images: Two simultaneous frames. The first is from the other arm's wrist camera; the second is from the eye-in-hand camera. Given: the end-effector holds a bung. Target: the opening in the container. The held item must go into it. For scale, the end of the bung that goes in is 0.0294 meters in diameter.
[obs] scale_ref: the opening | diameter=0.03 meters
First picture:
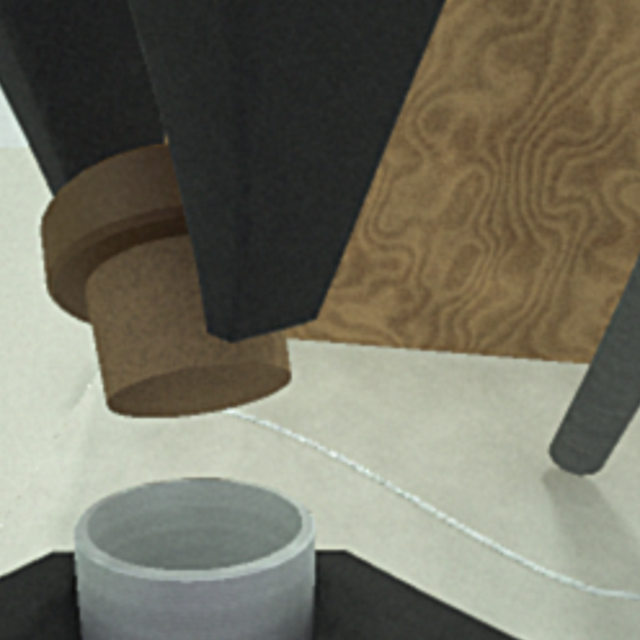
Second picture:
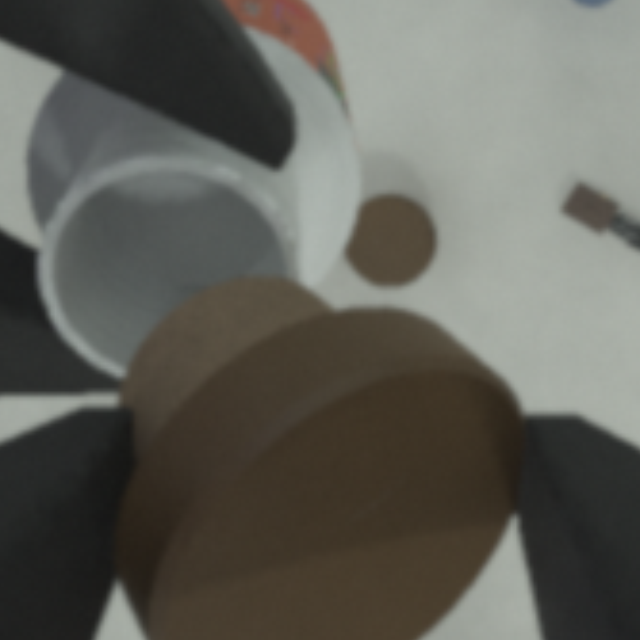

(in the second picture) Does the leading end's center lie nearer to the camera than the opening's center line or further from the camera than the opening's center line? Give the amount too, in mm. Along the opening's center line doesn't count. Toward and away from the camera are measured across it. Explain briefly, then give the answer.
The second picture: leading end at [233, 381], opening at [171, 279]
The first picture: leading end at [199, 394], opening at [194, 518]
Let g be the gap along the axis, d the offset away from the second picture's camera, and s the offset to the right in the second picture
s ≈ 9.6 mm
In the second picture it looks 9.8 mm out along the axis: 0.46 g + 0.89 d - 0.08 s = 9.8
In the first picture it looks 18.3 mm out along the axis: 0.91 g + 0.11 d + 0.39 s = 18.3
Solving: g = 15.5 mm, d = 3.8 mm
Answer: 3.8 mm further
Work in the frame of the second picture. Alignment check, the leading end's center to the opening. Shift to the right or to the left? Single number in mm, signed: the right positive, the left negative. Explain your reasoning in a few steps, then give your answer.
Leading end at [233, 381], opening at [171, 279]
Gap along the axis ≈ 15.5 mm
Pushed straight in, it lands at [240, 316]
Its miss has a component of 74.3 px to the right
Scale that way ≈ 7.76 px/mm
Offset = 74.3 / 7.76 = 9.6 mm
Answer: -9.6
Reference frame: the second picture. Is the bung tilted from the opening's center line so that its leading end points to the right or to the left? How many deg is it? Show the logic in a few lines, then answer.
Leading end at [233, 381]
20 mm back along its center line: [319, 491]
If it were straight, that would be at [223, 495]
The difference has a component of 96.7 px to the right
At about 10.18 px/mm, that's 96.7 / 10.18 = 9.5 mm
Its rear end leans asin(9.5 / 20) = 28° that way, so its leading end points to the left
Answer: 28° left
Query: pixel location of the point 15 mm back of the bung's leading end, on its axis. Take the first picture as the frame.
[185, 301]
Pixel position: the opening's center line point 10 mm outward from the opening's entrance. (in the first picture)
[192, 450]
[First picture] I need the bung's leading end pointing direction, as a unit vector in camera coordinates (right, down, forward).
[0.16, 0.97, -0.21]
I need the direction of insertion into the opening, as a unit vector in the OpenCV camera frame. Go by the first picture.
[0.02, 0.96, 0.26]
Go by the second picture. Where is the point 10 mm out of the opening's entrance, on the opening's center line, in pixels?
[161, 316]
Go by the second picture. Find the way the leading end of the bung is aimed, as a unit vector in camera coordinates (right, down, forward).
[-0.52, -0.41, 0.75]
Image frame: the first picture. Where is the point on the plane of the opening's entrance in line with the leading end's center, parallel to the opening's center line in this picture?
[202, 490]
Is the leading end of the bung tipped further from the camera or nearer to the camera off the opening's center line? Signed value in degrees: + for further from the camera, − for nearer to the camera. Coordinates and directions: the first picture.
-27
